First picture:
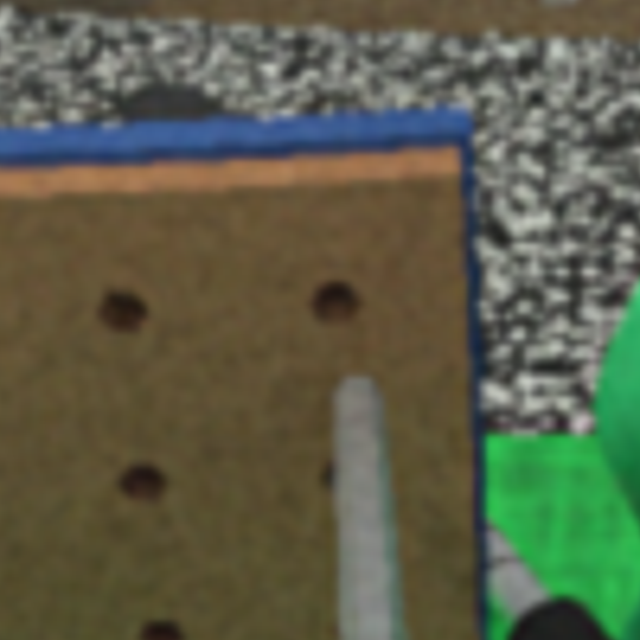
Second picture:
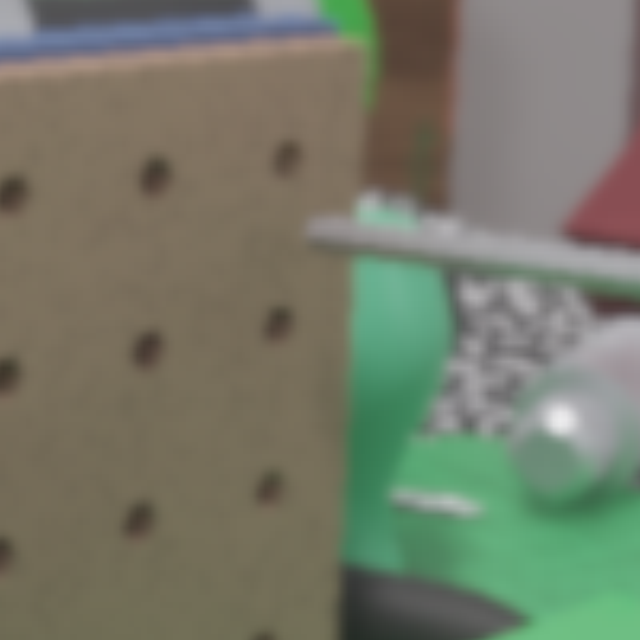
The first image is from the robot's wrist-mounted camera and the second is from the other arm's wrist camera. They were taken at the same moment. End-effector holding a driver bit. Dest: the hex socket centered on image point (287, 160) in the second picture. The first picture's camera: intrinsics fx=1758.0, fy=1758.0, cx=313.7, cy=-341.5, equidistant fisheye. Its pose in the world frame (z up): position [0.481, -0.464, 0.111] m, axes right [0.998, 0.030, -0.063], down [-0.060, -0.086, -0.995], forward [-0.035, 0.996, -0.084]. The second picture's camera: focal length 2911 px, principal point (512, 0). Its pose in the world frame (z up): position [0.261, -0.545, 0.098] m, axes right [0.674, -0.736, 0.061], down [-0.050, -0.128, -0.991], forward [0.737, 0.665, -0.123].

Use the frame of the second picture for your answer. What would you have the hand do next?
Swing the driver bit's rear end 5 degrees toward the bottom of the picture, pivoting on its leading end. Turn it 4 degrees anticlockwise, as seen from its rear end. Shift the driver bit 6.9 mm toward the top of the picture and 3.5 mm toward the viewer. Then push it straight in.
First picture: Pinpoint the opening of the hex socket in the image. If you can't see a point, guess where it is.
(335, 303)
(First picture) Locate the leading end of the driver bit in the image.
(358, 395)
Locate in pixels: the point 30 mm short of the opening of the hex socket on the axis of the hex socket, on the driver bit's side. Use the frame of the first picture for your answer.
(338, 478)
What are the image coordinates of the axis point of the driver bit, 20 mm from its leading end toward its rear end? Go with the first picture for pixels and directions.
(364, 496)
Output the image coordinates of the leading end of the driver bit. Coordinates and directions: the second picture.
(317, 233)
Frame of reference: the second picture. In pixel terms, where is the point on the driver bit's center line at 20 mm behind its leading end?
(456, 252)
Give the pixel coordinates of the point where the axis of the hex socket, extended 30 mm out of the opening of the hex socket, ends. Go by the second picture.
(497, 208)
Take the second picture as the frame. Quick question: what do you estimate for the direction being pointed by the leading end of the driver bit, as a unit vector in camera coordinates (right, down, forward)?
[-0.76, -0.04, 0.65]
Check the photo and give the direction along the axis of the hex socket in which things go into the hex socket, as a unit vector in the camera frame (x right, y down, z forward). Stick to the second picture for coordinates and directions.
[-0.75, -0.13, 0.65]
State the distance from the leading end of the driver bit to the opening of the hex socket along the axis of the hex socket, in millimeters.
3.5
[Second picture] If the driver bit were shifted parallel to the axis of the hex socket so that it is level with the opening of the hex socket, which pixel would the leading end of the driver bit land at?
(294, 228)
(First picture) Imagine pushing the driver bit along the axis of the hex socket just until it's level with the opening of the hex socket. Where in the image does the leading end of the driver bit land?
(357, 377)
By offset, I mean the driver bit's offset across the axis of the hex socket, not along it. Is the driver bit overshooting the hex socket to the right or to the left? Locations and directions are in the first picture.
right
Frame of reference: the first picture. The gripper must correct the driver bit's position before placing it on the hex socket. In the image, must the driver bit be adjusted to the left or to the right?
To the left
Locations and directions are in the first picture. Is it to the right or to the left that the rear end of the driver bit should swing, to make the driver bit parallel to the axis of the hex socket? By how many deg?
0 degrees
